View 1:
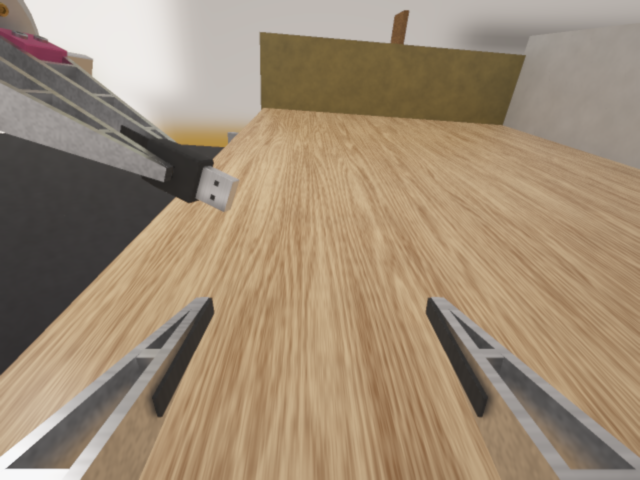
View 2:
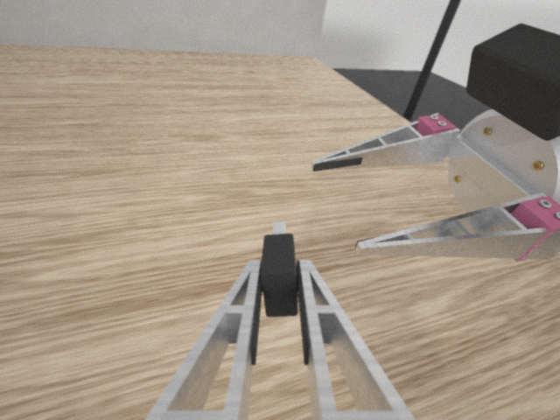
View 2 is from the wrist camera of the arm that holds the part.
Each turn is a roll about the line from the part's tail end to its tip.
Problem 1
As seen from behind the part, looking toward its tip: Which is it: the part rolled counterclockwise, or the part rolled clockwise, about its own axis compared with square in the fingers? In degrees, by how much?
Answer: 4° counterclockwise
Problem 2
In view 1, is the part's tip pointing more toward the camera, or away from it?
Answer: Toward
